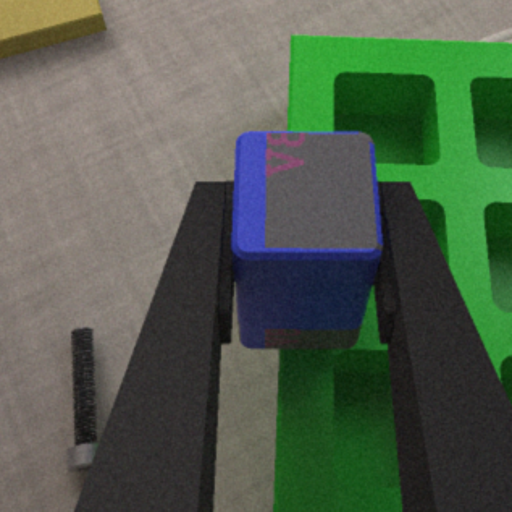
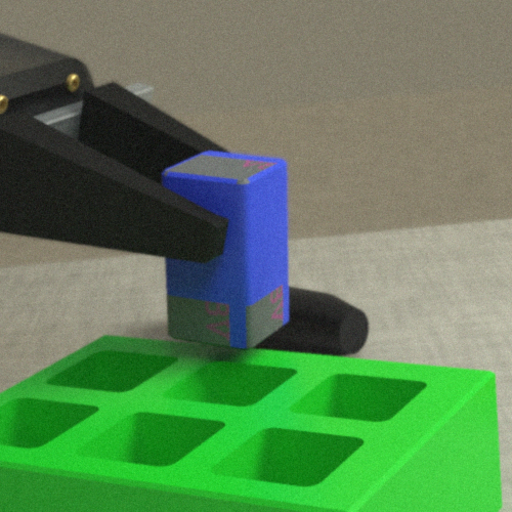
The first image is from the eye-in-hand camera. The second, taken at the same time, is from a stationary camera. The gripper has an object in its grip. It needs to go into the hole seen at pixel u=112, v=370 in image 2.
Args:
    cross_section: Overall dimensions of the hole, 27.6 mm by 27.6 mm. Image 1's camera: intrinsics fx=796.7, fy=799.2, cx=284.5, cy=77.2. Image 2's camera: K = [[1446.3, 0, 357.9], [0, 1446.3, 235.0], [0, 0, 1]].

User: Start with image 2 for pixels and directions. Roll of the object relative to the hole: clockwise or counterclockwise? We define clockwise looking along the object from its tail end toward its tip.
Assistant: Counterclockwise
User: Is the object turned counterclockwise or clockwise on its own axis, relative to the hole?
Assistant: Counterclockwise
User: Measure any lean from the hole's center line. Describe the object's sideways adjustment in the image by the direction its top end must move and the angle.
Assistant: Left, 4°
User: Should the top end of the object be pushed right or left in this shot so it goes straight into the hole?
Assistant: Left.
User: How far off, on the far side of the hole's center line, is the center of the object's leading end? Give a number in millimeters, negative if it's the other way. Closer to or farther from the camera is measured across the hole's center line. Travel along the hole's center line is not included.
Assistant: +4.5
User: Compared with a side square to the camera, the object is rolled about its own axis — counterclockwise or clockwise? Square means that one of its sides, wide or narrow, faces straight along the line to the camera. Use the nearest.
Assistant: Clockwise
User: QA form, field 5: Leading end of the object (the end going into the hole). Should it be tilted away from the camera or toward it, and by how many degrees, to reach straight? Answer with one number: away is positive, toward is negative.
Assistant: -3°
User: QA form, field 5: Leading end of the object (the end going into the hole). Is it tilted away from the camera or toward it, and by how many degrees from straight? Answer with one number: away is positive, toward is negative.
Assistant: 3°
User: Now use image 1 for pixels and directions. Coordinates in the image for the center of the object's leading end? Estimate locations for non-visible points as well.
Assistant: (297, 292)
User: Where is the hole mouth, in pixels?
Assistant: (397, 416)
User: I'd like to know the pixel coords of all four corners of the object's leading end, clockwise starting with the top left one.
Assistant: (246, 243), (348, 243), (353, 345), (243, 345)
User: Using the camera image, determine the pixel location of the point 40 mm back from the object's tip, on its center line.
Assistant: (304, 208)
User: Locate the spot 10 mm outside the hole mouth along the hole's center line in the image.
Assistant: (404, 407)
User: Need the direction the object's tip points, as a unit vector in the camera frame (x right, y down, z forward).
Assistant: [-0.02, 0.61, 0.80]
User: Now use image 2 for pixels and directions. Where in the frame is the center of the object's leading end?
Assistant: (229, 330)
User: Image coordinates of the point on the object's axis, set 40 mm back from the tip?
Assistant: (225, 189)
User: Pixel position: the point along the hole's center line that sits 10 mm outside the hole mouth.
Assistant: (108, 335)
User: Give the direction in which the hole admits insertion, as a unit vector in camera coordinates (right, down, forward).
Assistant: [0.07, 0.96, 0.26]
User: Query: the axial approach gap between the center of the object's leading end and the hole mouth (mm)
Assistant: 6.0 mm
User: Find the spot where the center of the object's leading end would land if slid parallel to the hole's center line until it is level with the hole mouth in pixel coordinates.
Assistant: (231, 350)
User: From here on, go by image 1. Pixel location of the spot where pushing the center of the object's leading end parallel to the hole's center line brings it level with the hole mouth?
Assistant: (297, 300)
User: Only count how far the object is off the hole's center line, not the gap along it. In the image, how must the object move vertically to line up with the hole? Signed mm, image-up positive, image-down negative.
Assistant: -25.0 mm
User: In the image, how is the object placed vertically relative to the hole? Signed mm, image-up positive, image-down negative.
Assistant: +25.0 mm
